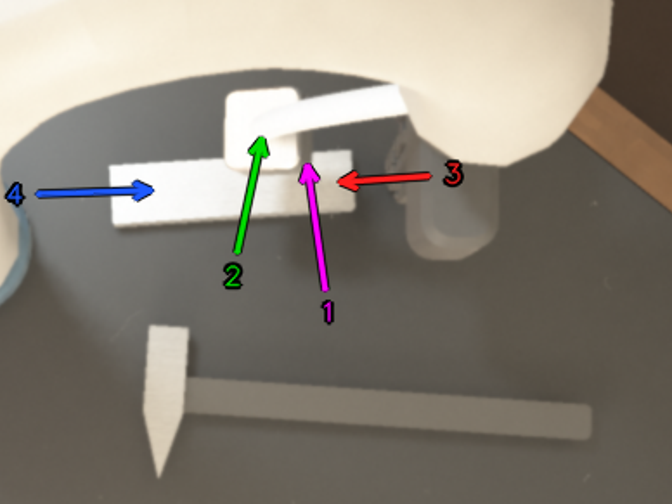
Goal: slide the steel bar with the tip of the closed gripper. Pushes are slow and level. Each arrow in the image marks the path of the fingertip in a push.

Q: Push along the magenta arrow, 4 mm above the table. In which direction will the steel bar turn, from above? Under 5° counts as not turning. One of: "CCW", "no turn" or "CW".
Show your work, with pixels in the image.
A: The push goes from (325, 289) to (307, 166).
In the image, it goes mostly up.
The center of mass is at (231, 188).
The push's line passes right of the center of mass.
Pushing up, right of the center of mass, turns it counterclockwise.
Answer: CCW
